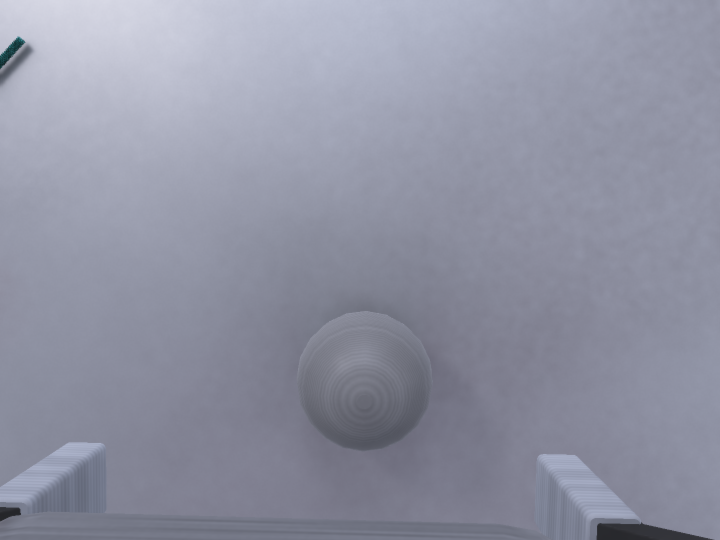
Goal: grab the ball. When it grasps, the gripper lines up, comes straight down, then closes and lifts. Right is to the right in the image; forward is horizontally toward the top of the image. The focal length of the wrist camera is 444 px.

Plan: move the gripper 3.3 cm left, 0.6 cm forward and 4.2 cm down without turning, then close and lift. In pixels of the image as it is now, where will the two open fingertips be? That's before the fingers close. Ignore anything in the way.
(81, 396) and (388, 403)

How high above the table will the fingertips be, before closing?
2.8 cm

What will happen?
A finger hits the ball on the way in.

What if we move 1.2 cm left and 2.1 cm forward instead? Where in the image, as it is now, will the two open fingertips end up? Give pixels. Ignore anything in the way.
(57, 392) and (488, 402)

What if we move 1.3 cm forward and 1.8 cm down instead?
(142, 402) and (511, 411)

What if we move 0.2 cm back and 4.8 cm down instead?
(187, 411) and (482, 418)

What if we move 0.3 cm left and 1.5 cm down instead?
(128, 450) and (505, 460)

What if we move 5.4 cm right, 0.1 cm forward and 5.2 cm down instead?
(340, 400) and (632, 407)

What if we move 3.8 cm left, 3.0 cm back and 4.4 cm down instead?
(73, 497) and (373, 505)

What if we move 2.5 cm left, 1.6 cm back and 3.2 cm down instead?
(88, 473) and (415, 481)
